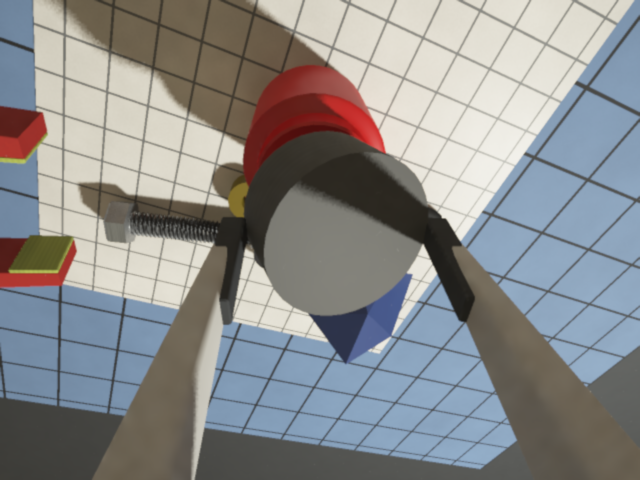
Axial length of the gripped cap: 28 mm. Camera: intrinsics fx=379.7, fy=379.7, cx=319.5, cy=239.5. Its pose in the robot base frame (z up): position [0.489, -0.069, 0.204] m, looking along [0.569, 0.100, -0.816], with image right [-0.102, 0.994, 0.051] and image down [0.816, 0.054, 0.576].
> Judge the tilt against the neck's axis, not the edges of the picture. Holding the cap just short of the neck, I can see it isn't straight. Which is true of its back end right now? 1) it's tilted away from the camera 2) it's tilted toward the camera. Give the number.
2
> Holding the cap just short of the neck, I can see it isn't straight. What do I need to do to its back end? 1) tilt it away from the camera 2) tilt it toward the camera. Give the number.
1
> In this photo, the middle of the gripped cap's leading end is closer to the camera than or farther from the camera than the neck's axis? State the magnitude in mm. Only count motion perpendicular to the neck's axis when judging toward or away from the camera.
0.0 mm
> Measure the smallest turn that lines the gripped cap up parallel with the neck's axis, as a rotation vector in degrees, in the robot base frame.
[19, 8, 0]
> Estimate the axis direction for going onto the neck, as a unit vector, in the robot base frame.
[0.00, 0.00, -1.00]
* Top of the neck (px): [316, 182]
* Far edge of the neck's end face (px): [321, 230]
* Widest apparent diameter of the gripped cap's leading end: 154 px
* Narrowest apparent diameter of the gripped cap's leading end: 130 px
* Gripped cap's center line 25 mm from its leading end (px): [348, 237]
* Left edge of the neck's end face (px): [258, 188]
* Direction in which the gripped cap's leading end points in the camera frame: [-0.38, -0.45, 0.81]
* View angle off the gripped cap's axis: 33°
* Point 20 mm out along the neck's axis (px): [318, 205]
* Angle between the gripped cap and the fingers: 20°
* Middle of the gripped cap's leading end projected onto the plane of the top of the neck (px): [317, 182]
